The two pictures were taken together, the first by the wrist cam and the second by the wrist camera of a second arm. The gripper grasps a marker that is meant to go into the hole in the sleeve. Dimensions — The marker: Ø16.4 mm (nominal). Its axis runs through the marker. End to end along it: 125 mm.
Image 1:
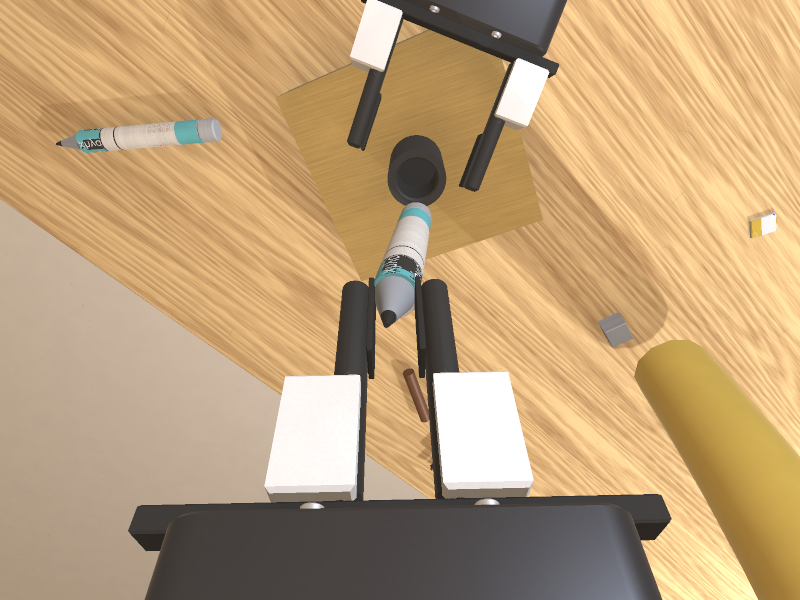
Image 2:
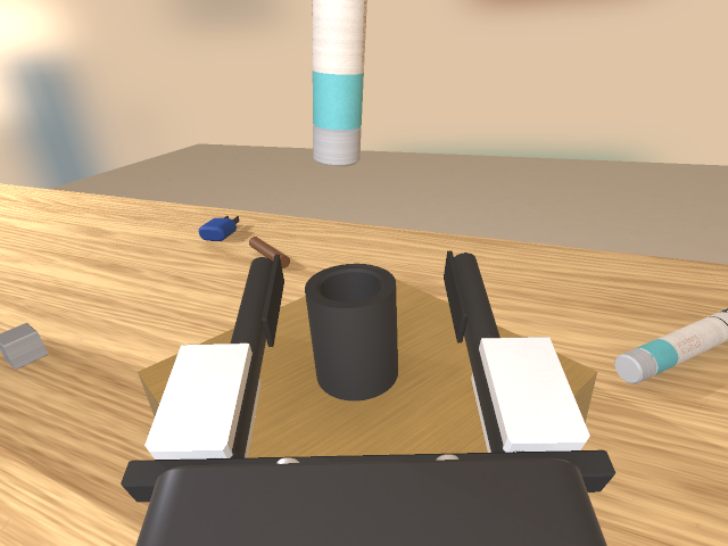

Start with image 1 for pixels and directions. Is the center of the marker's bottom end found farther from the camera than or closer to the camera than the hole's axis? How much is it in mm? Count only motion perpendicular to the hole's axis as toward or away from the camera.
Farther, 7 mm

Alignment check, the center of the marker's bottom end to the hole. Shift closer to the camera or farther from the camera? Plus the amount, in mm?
Closer, 7 mm

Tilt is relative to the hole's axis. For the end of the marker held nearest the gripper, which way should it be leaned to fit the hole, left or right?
right

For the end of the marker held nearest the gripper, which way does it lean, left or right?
left

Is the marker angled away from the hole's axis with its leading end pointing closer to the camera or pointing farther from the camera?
Farther

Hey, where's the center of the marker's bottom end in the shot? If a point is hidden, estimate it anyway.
[416, 217]

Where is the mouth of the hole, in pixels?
[416, 179]

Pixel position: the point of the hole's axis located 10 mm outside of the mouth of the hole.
[417, 184]

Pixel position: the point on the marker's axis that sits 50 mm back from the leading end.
[408, 246]

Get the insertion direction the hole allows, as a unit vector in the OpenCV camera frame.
[0.03, -0.49, 0.87]

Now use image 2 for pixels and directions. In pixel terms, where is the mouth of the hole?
[350, 283]

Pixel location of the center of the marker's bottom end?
[336, 160]

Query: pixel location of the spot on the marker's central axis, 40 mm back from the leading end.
[338, 31]

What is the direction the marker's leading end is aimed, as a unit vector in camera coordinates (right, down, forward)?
[-0.05, 0.86, 0.51]

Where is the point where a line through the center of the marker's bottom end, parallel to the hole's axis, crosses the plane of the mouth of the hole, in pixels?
[346, 275]

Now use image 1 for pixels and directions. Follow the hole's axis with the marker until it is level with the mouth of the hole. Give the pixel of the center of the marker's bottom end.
[415, 191]

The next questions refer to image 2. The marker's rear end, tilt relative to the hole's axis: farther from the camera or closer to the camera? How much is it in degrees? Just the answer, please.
Closer, 4 deg

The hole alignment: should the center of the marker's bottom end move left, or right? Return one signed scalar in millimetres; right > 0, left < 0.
1

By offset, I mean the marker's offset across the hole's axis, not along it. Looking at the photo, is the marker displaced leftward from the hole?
Yes
